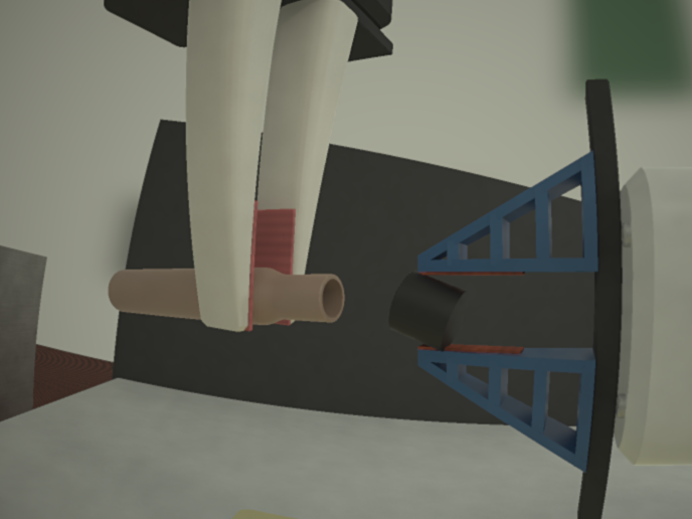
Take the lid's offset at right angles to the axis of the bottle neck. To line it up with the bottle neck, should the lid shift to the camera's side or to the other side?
the camera's side
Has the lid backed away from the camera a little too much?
Yes
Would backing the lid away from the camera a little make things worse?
Yes
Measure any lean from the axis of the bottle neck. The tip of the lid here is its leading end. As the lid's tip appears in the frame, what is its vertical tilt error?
Tip tilted up
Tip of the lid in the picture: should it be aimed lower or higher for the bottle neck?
lower
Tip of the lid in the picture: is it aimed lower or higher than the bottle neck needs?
higher
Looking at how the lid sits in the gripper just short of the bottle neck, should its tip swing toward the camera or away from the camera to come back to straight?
Its tip should swing 2° away from the camera.
